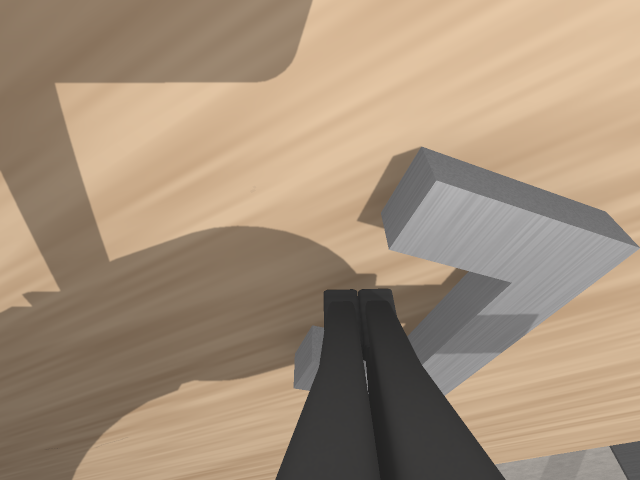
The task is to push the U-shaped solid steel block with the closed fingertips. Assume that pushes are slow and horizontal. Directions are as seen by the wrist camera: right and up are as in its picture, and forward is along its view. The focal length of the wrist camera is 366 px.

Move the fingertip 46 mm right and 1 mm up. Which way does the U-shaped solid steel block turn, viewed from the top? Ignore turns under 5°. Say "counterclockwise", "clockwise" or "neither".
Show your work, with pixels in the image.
The push goes from (356, 297) to (525, 294).
In the image, it goes mostly right.
The center of mass is at (441, 317).
The push's line passes above the center of mass.
Pushing right, above the center of mass, turns it clockwise.
Answer: clockwise

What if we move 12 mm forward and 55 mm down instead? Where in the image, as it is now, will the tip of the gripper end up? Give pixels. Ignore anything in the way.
(353, 471)
